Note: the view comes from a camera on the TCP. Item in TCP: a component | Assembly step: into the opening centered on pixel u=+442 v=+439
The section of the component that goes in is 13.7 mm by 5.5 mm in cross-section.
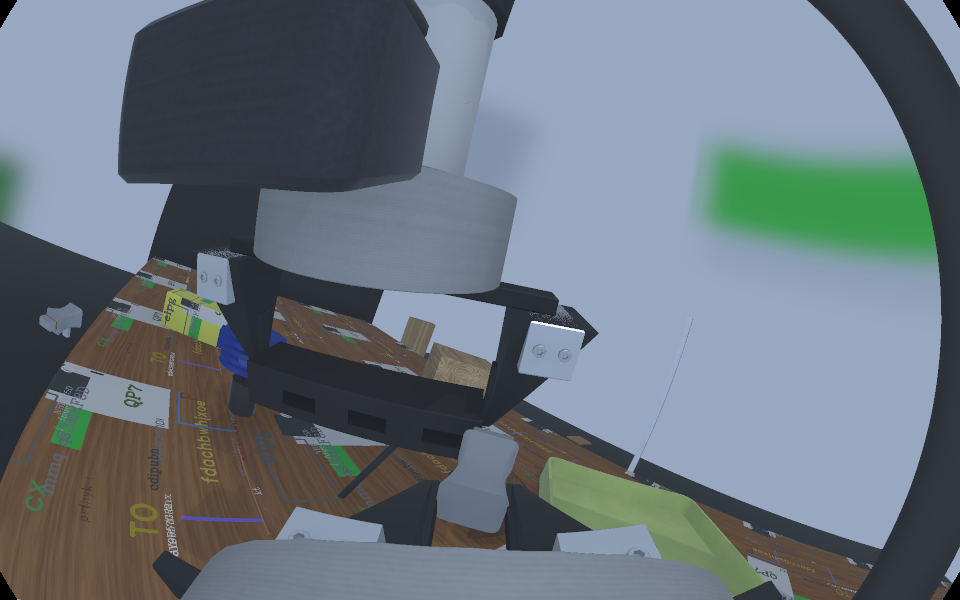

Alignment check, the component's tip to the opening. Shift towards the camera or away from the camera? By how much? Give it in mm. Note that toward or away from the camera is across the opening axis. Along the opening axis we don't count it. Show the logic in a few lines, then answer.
Tip at (492, 438), opening at (442, 439)
Gap along the axis ≈ 1.3 mm
Pushed straight in, it lands at (492, 436)
Its miss has a component of 7.2 px towards the camera
Scale that way ≈ 2.37 px/mm
Offset = 7.2 / 2.37 = 3.0 mm
Answer: Away, 3.0 mm

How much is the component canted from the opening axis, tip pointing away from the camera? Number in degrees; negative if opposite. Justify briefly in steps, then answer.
Tip at (492, 438)
30 mm back along its center line: (474, 493)
If it were straight, that would be at (494, 497)
The difference has a component of 1.8 px towards the camera
At about 2.64 px/mm, that's 1.8 / 2.64 = 0.7 mm
Its rear end leans asin(0.7 / 30) = 1° that way, so its tip points away from the camera
Answer: 1

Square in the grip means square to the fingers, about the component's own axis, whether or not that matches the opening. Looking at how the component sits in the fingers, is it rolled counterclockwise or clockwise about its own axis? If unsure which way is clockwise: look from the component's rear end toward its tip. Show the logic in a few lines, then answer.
Across its tip, its midline runs from (474, 432) to (511, 442)
Square in the fingers, that would run from (473, 435) to (511, 440)
So it's rolled about 9° clockwise
Answer: Clockwise

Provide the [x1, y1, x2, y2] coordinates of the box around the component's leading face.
[472, 426, 513, 449]

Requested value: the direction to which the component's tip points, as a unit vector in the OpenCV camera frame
[0.19, -0.14, 0.97]
